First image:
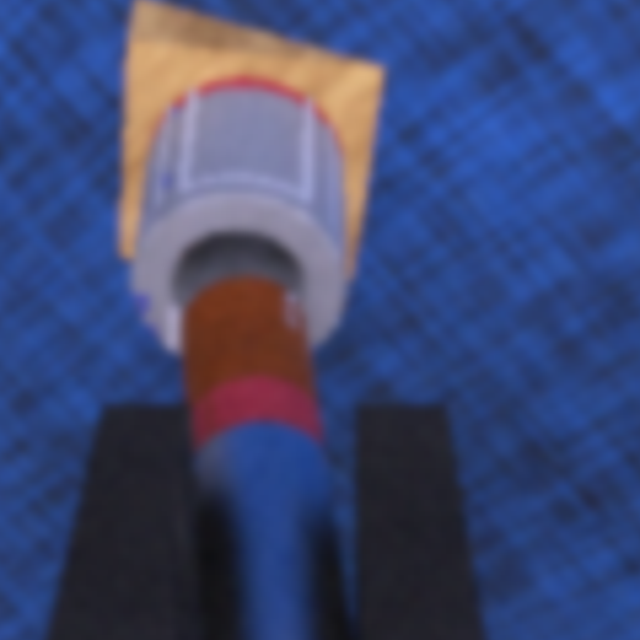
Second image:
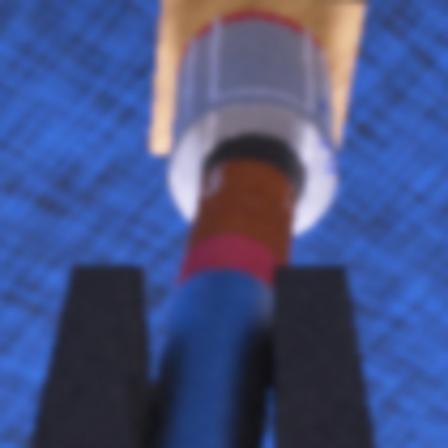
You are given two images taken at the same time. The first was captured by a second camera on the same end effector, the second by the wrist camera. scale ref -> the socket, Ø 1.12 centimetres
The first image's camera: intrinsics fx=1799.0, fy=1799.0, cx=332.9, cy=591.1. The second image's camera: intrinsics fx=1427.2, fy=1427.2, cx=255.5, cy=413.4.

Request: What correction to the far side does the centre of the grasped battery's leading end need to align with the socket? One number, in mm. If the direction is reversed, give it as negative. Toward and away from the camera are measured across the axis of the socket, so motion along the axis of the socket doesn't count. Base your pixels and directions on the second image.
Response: 0.5
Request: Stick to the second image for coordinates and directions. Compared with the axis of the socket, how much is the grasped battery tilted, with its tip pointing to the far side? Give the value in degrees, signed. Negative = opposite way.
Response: 1
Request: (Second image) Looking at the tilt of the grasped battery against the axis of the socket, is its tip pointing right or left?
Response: Right
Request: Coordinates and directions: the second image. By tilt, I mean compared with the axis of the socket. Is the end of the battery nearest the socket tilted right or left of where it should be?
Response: right
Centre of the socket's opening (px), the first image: (238, 288)
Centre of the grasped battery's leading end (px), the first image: (242, 324)
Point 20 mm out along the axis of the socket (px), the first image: (229, 440)
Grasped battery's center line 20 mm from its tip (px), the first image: (261, 487)
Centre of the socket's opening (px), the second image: (252, 178)
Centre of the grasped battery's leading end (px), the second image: (248, 200)
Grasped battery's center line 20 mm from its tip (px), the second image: (225, 322)
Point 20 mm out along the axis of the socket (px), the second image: (252, 300)
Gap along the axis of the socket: 4.4 mm
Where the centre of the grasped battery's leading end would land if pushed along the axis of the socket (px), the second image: (248, 175)
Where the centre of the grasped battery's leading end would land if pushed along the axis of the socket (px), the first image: (244, 293)
